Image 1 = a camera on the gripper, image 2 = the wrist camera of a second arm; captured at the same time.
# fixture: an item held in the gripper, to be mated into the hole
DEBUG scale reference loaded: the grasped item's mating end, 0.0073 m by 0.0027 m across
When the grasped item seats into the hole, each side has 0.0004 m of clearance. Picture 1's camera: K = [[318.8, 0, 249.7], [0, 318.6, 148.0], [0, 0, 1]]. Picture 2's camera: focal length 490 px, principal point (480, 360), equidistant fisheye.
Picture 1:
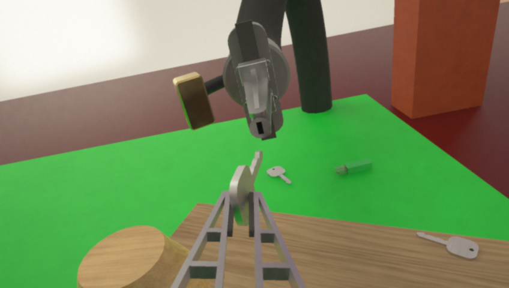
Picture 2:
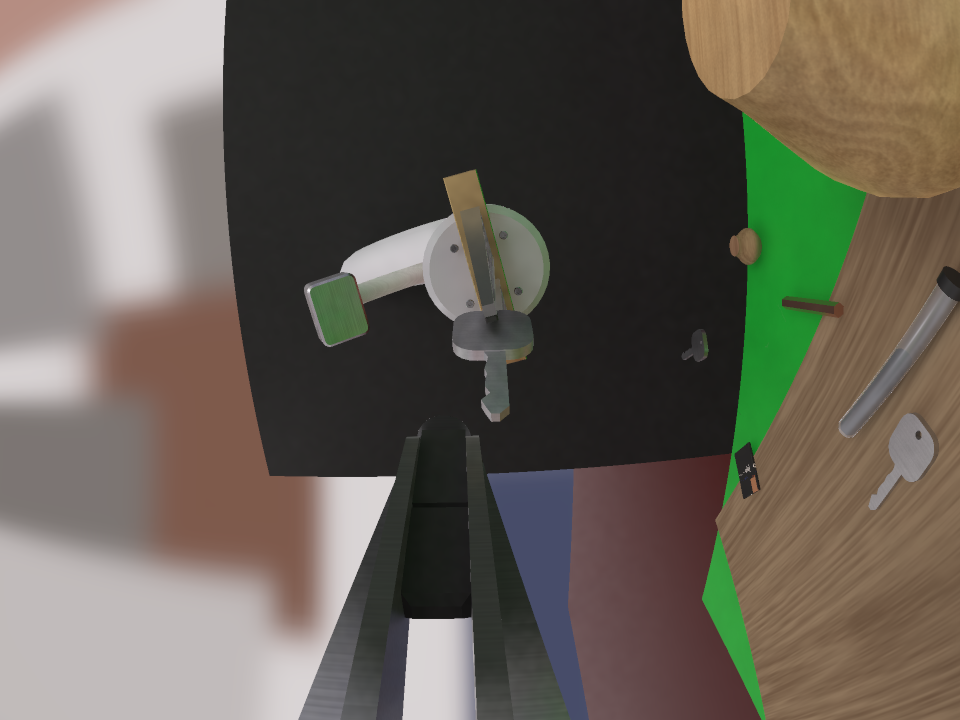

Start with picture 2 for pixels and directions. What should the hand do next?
Tilt the item's back end 3° left and 14° away from the camera, pivoting on its tip. Turn it 2° counterclockwise, as seen from its back end. Shift the item 13.2 mm left and 2.4 mm away from the camera. Then slide it straight in.
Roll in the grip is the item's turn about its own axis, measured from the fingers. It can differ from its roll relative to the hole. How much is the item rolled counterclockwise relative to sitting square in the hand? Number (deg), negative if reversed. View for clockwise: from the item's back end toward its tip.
14
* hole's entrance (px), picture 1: (260, 128)
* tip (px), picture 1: (260, 152)
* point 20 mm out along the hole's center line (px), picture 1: (261, 141)
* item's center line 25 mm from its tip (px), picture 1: (251, 175)
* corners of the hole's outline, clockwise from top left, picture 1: (255, 122), (261, 121), (264, 133), (258, 134)
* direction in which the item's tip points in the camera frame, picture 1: [0.22, -0.49, 0.84]
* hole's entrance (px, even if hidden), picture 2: (444, 439)
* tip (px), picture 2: (495, 417)
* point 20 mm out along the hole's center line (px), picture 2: (445, 405)
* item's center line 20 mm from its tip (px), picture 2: (494, 372)
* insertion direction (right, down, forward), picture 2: [0.04, 0.33, -0.94]
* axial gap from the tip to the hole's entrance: 6.0 mm
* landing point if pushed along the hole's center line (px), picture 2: (497, 428)
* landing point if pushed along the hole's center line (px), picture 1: (260, 148)
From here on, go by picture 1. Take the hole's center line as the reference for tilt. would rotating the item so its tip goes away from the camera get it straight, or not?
yes
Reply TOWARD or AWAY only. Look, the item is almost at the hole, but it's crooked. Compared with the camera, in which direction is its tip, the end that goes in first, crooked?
TOWARD
